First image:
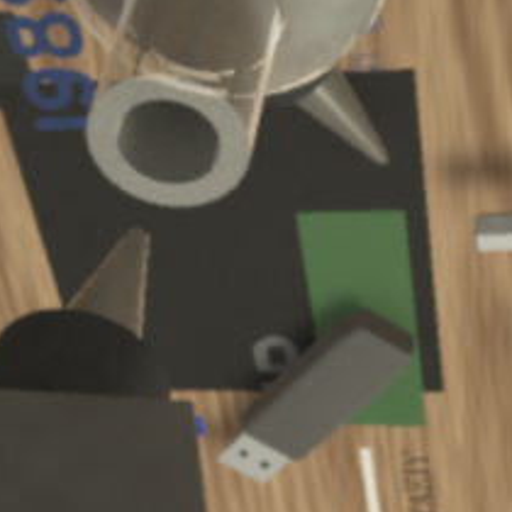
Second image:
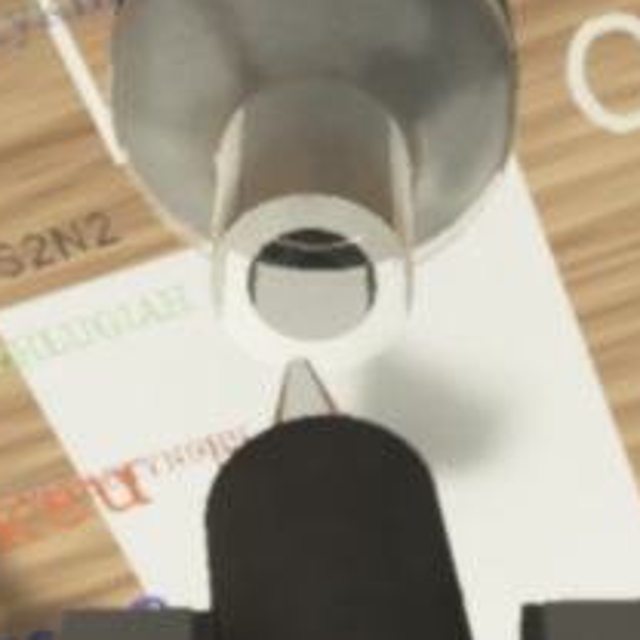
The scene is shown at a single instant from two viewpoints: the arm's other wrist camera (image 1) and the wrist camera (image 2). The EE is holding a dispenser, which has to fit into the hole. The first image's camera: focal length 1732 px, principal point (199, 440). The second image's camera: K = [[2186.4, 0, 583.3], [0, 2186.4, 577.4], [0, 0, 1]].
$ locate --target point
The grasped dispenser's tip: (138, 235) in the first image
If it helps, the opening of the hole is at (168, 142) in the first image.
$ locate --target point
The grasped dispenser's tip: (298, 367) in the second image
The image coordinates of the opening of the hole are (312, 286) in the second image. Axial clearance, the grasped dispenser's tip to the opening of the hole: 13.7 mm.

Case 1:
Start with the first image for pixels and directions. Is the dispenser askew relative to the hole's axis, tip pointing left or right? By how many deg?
3.9° right
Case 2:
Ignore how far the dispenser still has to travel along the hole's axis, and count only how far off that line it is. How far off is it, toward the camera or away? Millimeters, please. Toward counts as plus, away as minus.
-1.0 mm
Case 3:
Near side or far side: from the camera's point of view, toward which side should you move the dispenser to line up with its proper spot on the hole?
Near side
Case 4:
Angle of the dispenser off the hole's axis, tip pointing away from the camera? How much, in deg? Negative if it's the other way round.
+5.1
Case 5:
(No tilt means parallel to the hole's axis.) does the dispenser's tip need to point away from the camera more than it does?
no
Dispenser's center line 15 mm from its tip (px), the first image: (101, 329)
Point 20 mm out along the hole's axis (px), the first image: (132, 273)
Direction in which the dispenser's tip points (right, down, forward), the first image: [0.21, -0.67, 0.72]
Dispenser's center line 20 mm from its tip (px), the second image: (319, 497)
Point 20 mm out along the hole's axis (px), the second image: (309, 414)
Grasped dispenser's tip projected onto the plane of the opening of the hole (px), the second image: (300, 281)
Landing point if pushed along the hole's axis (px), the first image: (162, 148)
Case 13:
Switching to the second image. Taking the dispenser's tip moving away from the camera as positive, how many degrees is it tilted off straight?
4.0°
